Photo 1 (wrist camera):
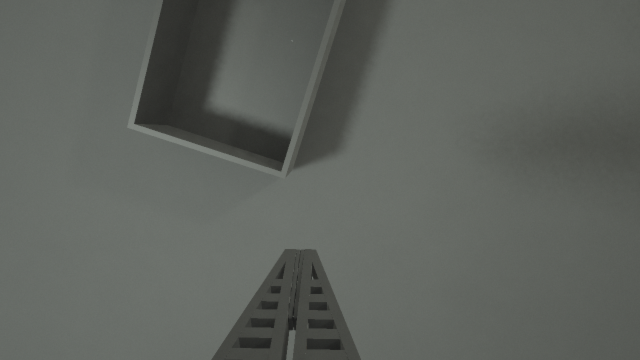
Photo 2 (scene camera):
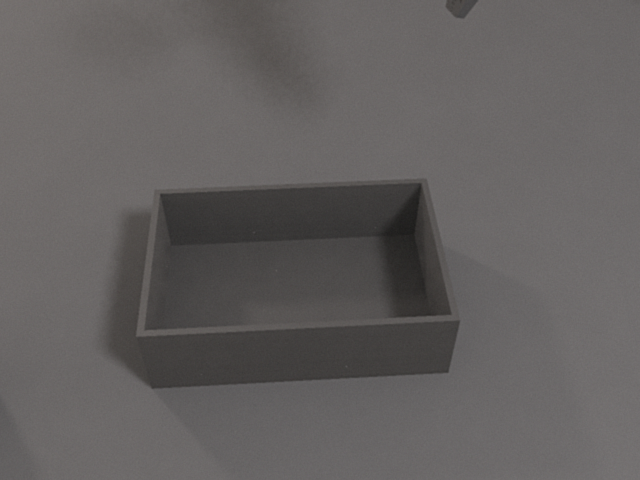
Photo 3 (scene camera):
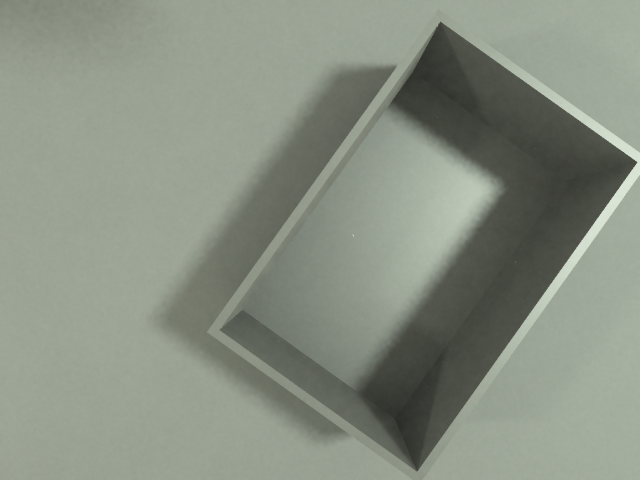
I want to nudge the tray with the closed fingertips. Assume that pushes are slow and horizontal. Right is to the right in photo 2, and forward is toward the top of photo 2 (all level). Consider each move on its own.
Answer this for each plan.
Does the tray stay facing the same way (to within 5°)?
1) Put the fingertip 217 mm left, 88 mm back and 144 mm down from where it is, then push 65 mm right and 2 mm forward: Yes.
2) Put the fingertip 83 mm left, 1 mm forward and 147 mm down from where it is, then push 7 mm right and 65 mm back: No.
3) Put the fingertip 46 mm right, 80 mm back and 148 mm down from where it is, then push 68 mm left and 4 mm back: Yes.
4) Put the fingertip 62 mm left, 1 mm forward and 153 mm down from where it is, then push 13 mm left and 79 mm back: No.
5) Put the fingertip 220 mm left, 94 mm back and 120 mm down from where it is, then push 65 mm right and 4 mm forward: Yes.
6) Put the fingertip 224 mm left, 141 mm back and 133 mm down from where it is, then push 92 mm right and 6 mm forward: No.
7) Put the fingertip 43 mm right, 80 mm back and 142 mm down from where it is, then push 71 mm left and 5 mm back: Yes.
